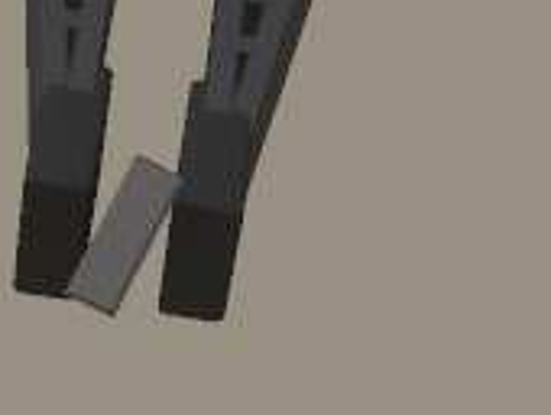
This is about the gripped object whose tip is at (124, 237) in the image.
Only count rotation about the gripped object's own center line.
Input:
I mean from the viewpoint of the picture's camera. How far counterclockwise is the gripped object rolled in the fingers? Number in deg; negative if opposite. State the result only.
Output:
-18.8
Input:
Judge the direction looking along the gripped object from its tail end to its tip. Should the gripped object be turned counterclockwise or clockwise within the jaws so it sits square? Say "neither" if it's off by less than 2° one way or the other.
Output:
clockwise
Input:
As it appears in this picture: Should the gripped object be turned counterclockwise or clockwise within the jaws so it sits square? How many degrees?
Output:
counterclockwise, 18.8°
